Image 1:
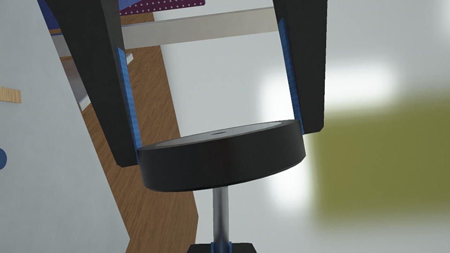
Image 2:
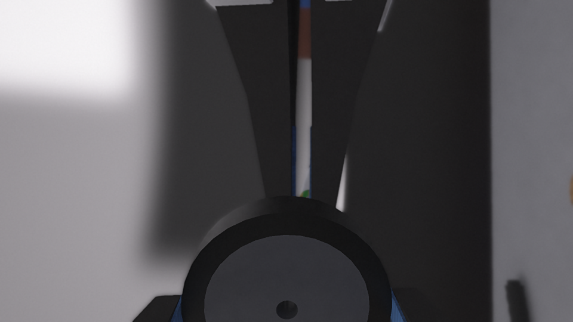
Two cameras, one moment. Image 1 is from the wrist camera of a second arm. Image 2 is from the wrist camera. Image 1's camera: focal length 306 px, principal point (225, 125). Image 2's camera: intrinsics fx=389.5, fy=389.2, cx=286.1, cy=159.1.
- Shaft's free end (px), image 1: (220, 186)
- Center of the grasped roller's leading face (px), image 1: (224, 168)
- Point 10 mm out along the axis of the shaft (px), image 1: (219, 151)
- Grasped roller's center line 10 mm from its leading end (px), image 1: (218, 134)
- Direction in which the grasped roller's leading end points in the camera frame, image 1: [0.18, 0.98, 0.03]
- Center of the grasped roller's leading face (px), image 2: (286, 282)
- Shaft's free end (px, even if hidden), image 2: (294, 269)
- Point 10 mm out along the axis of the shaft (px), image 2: (288, 293)
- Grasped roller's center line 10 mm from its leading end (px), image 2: (287, 309)
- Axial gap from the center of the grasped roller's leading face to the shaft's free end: 5.1 mm
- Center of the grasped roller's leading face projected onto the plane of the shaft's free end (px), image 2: (289, 271)
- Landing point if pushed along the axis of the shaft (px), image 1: (225, 186)
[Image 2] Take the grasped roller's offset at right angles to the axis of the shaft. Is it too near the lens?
No
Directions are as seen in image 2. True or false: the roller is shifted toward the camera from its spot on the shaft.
False
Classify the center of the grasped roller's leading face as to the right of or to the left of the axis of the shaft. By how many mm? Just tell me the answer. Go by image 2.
Left, 1.2 mm
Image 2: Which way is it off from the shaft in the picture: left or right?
Left
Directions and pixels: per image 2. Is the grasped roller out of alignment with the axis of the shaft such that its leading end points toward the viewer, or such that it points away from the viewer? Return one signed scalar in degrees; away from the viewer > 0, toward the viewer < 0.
+2
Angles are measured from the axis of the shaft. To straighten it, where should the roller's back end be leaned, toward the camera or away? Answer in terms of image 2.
It should be leaned away from the camera.
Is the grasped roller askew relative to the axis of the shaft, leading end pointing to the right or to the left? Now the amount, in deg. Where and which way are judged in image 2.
Left, 9°
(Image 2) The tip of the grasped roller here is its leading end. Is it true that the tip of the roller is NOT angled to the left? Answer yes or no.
no
